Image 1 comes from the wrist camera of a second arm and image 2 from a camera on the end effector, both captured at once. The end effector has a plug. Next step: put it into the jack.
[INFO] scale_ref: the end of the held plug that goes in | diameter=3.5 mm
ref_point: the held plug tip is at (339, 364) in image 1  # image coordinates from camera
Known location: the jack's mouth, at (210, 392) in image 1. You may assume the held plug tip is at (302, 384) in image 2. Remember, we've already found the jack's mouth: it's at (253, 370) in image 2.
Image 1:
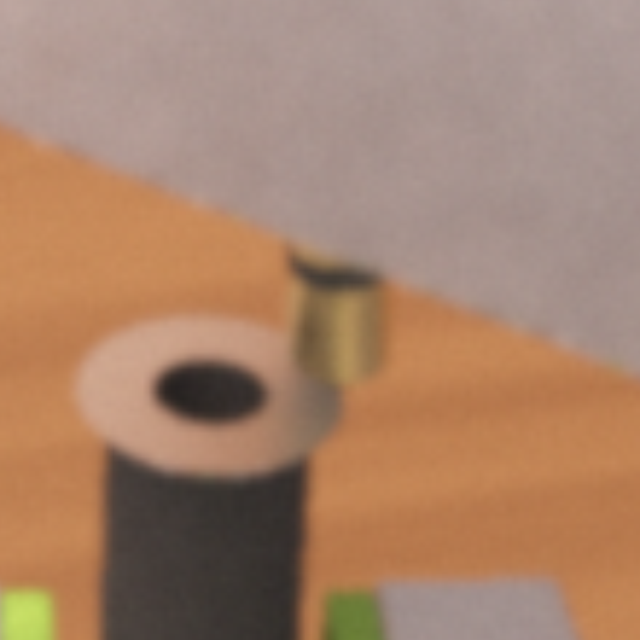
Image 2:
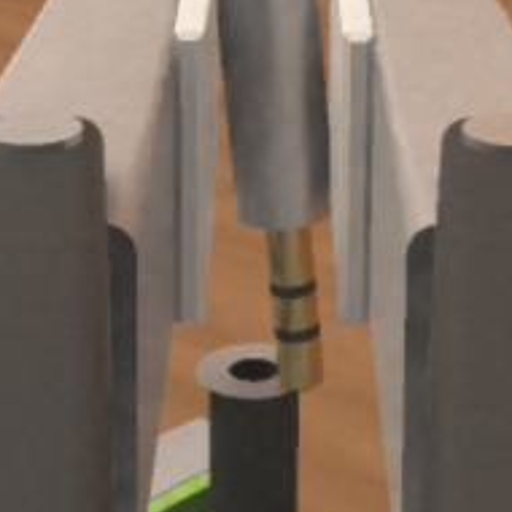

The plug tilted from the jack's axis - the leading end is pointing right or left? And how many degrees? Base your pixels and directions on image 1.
right, 3°
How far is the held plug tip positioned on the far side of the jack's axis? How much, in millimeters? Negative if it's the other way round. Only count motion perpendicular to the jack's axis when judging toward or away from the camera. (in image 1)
+1.9
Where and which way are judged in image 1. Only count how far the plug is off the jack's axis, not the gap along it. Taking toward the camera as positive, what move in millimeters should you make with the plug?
1.9 mm
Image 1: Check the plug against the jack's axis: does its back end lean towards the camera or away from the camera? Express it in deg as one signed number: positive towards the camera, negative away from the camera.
+5
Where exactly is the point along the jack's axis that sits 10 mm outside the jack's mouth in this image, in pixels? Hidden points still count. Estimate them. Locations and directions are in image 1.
(221, 127)
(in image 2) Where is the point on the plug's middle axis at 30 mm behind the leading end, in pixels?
(267, 3)
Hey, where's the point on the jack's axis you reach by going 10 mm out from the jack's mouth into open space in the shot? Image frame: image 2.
(254, 248)
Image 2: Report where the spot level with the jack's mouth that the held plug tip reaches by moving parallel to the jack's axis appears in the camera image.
(302, 388)
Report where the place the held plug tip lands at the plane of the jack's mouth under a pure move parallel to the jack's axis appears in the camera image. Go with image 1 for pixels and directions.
(338, 370)
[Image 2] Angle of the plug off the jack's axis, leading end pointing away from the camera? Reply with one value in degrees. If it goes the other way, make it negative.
0
